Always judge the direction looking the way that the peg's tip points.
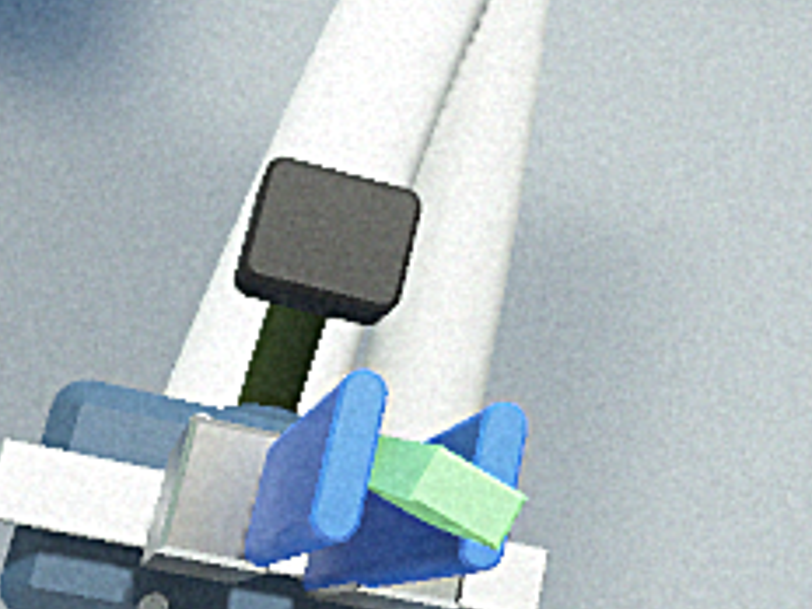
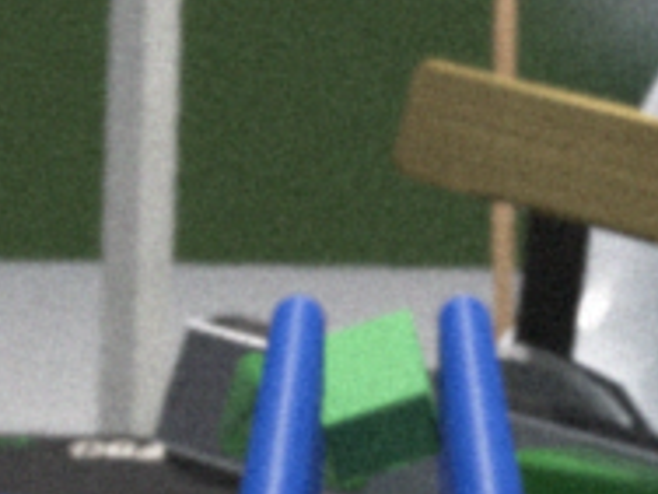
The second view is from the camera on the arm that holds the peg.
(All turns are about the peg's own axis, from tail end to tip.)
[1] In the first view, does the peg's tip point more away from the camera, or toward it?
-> Toward

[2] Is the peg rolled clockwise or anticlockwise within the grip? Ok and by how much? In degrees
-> 17.3° anticlockwise
